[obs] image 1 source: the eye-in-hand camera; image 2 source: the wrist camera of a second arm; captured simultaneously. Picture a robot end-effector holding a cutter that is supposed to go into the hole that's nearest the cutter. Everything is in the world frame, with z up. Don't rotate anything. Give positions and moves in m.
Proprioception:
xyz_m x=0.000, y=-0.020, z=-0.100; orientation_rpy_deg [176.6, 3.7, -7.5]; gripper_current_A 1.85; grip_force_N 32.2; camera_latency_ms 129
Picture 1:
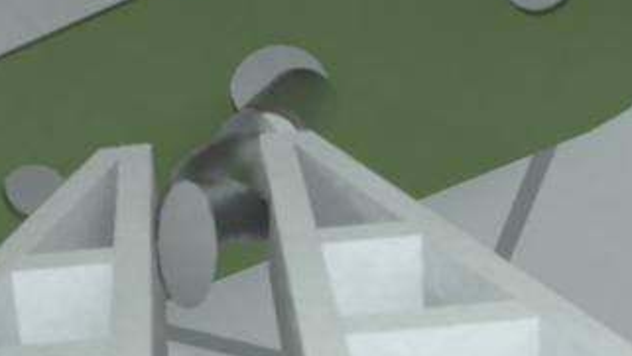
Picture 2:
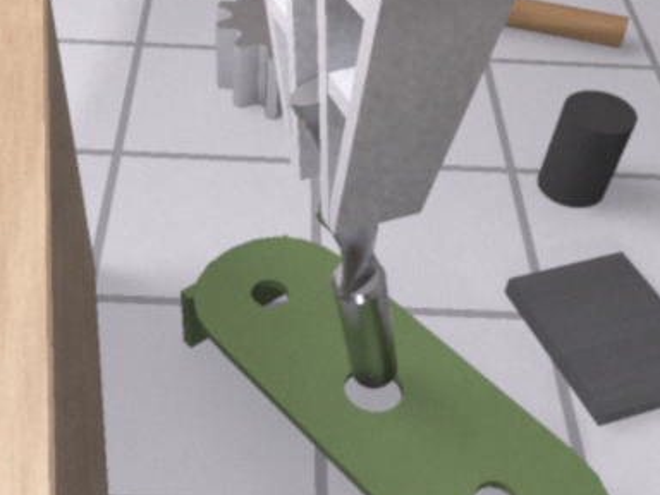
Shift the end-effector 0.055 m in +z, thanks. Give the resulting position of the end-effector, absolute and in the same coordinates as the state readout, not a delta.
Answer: x=0.000, y=-0.020, z=-0.045

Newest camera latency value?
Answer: 129 ms

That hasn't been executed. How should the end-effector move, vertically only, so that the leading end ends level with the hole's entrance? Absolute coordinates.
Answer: x=0.000, y=-0.020, z=-0.102
